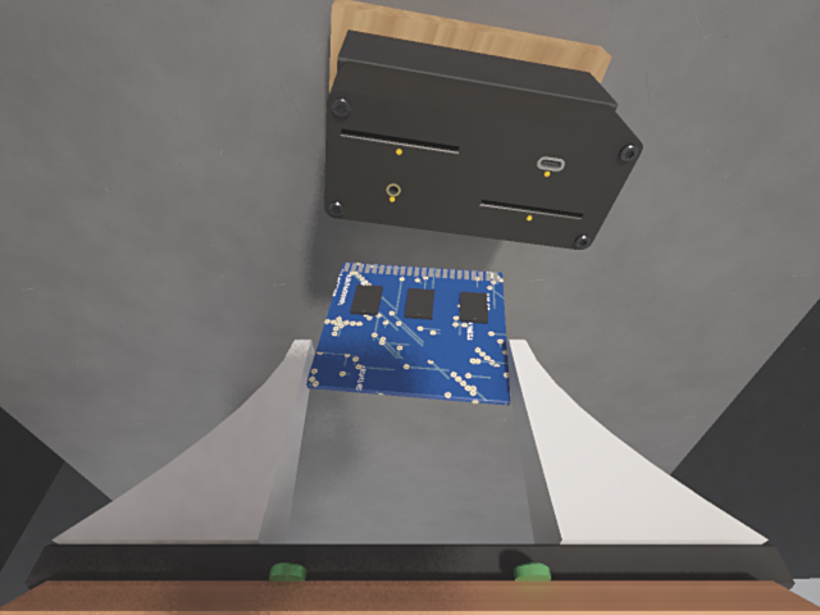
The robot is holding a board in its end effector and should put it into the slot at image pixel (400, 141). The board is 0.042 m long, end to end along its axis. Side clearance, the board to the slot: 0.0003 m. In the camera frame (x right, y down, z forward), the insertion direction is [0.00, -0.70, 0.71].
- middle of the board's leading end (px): [421, 269]
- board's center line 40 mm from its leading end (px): [407, 386]
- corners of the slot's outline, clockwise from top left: [341, 129], [459, 147], [457, 152], [341, 134]
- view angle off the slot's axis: 24 degrees
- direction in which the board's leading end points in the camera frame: [0.10, -0.72, 0.69]
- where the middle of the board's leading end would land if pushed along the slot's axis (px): [418, 157]

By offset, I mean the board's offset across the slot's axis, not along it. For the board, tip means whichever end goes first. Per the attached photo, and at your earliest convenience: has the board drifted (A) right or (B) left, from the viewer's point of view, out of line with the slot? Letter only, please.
A

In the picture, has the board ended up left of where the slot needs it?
No

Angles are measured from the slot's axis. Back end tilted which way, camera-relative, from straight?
Away from the camera.

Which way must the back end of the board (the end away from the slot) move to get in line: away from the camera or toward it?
Toward it

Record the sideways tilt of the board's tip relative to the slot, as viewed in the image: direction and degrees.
Right, 6°

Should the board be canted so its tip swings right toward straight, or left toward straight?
Left

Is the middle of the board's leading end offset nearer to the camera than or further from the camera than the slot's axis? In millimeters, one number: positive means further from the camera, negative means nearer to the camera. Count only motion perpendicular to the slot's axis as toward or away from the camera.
6

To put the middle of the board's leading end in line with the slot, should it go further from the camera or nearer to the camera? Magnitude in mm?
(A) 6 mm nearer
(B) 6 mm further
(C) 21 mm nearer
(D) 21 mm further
A

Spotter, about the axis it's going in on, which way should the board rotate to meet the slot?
Clockwise

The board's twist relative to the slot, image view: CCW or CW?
CCW
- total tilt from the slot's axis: 6 degrees
